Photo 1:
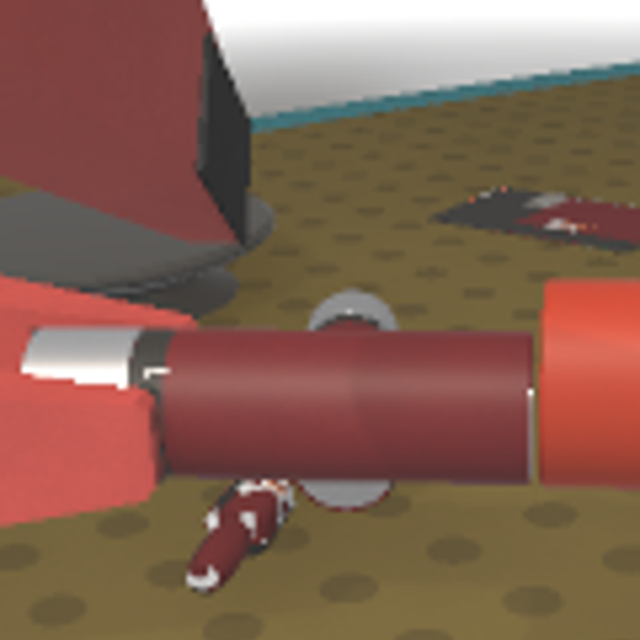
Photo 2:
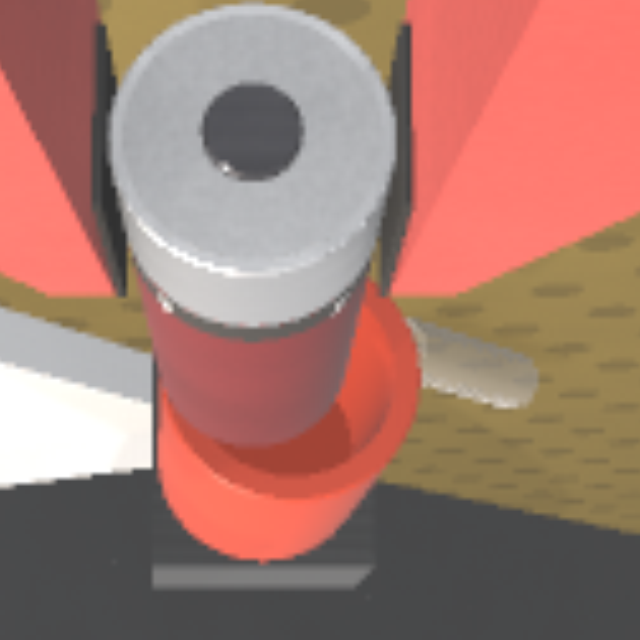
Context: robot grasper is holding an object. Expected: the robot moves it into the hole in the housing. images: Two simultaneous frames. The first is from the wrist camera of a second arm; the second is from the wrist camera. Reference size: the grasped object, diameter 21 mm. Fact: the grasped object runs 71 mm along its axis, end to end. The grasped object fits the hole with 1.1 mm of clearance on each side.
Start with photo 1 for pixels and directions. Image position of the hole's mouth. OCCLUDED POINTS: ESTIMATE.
(544, 383)

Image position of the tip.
(533, 408)

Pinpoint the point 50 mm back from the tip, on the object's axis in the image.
(175, 403)

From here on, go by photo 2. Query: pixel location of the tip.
(252, 354)

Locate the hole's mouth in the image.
(291, 374)

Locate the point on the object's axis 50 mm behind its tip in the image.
(252, 218)

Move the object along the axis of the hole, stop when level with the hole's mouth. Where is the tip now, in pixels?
(251, 356)

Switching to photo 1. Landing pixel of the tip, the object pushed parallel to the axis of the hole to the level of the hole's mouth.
(542, 408)

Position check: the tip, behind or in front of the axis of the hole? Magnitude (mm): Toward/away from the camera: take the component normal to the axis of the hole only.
In front, 3.3 mm

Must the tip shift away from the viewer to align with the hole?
Yes

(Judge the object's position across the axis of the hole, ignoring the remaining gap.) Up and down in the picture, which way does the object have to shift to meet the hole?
Up

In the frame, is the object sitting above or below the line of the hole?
Below

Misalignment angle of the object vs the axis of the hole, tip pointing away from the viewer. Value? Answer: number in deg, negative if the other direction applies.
3

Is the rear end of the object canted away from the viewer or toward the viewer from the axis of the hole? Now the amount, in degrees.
Toward, 3°

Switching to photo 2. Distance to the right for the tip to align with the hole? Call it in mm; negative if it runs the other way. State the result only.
4.4

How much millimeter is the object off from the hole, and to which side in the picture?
4.4 mm to the left
